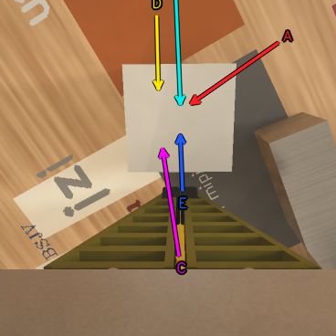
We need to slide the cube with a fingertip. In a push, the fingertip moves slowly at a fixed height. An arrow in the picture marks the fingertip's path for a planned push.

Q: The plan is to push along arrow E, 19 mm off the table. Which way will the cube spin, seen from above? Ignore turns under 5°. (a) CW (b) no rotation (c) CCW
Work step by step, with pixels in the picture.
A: The push goes from (182, 190) to (180, 135).
In the picture, it goes mostly up.
The center of mass is at (179, 113).
The push's line passes through the center of mass.
Pushing up, through the center of mass, slides it with almost no turn.
Answer: b
